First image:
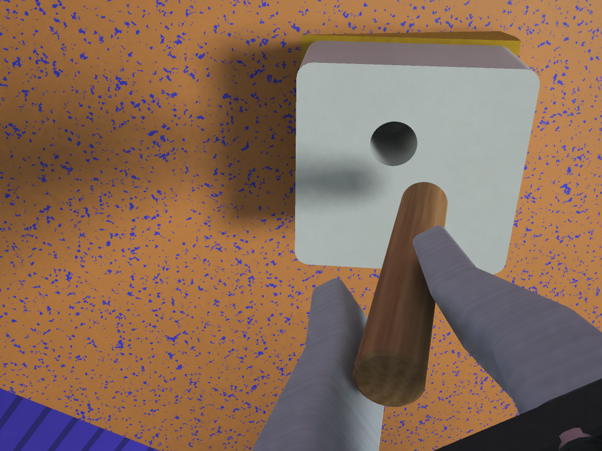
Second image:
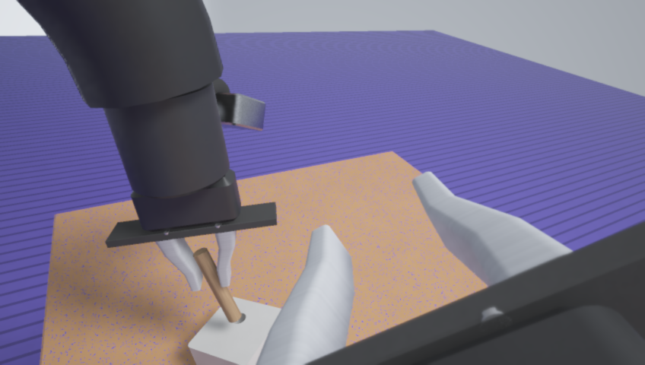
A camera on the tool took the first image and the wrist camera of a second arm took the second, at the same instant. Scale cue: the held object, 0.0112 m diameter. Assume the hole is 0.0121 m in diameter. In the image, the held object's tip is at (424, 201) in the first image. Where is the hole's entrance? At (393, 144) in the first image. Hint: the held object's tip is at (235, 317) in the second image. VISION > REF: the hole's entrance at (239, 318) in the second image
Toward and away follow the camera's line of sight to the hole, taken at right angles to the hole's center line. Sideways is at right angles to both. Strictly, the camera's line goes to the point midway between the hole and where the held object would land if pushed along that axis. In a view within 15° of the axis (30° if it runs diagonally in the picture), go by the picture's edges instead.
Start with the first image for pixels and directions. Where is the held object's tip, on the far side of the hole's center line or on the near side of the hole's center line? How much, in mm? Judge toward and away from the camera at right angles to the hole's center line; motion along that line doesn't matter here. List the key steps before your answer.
The first image: tip at (424, 201), hole at (393, 144)
The second image: tip at (235, 317), hole at (239, 318)
Let g be the gap along the axis, d the offset away from the first image's camera, and s the offset to the right in the first image
s ≈ 5.0 mm
In the first image it looks 15.1 mm out along the axis: 0.33 g + 0.94 d - 0.04 s = 15.1
In the second image it looks 1.5 mm out along the axis: 0.75 g - 0.54 d - 0.38 s = 1.5
Solving: g = 13.0 mm, d = 11.7 mm
Answer: far side, 11.7 mm
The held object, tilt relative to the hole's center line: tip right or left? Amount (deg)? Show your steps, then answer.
Tip at (424, 201)
50 mm back along its center line: (400, 320)
If it were straight, that would be at (450, 322)
The difference has a component of 49.1 px left
At about 5.83 px/mm, that's 49.1 / 5.83 = 8.4 mm
Its tail end leans asin(8.4 / 50) = 10° that way, so its tip points right
Answer: right, 10 degrees
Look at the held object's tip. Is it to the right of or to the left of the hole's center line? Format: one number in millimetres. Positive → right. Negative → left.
5.0
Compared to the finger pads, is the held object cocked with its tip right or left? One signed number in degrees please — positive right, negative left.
13
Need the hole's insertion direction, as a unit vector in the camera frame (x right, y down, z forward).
[0.09, -0.45, 0.89]
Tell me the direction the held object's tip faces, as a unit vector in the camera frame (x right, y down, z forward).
[0.26, -0.45, 0.86]
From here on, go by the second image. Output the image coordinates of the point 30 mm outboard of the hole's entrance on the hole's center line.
(229, 291)
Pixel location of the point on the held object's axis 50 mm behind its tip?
(208, 268)
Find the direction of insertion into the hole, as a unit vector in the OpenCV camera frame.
[0.16, 0.89, 0.43]
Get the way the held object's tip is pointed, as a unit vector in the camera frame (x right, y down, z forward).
[0.31, 0.88, 0.37]
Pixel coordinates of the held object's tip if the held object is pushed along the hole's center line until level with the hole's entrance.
(239, 329)
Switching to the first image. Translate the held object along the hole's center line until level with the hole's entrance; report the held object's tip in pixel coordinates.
(420, 181)
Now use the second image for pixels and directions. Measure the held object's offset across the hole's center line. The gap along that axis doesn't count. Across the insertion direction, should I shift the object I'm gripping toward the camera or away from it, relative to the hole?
I should shift it away from the camera.
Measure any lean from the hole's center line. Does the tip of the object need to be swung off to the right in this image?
No.
